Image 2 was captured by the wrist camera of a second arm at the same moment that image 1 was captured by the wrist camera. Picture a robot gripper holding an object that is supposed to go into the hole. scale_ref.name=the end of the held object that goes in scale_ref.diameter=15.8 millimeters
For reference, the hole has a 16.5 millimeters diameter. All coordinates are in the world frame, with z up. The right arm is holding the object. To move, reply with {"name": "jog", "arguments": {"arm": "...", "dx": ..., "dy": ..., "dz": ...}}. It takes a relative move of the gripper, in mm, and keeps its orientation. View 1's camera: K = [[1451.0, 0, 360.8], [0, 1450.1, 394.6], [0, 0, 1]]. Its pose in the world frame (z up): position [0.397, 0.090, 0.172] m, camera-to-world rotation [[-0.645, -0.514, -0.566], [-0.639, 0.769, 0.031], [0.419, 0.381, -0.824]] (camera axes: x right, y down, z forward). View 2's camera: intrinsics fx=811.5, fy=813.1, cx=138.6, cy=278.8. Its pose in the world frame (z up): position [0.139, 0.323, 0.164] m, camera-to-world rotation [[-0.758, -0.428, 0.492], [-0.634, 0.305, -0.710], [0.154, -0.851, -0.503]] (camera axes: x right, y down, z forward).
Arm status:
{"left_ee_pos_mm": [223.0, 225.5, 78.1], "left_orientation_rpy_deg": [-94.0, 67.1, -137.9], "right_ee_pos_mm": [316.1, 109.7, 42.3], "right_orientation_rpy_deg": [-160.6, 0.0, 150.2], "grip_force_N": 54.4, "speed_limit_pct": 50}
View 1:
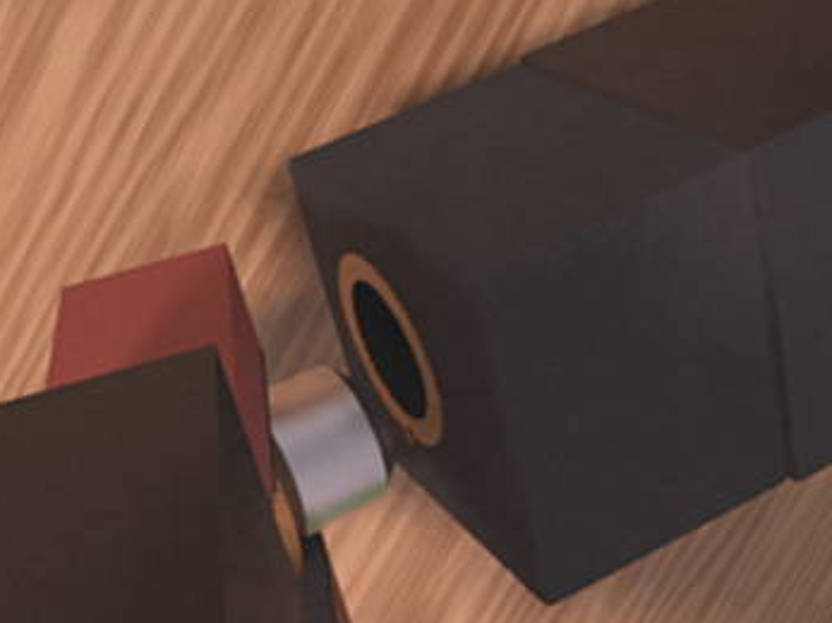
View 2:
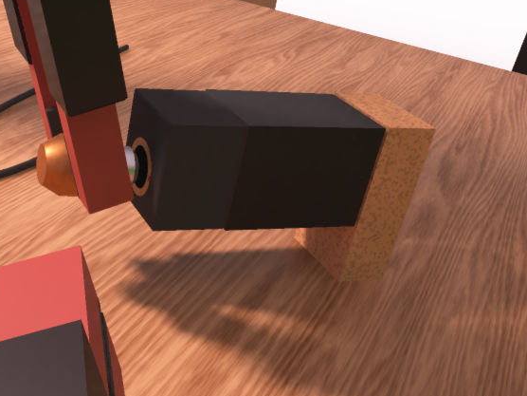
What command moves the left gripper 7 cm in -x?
{"name": "jog", "arguments": {"arm": "left", "dx": -70.0, "dy": 0.0, "dz": 0.0}}
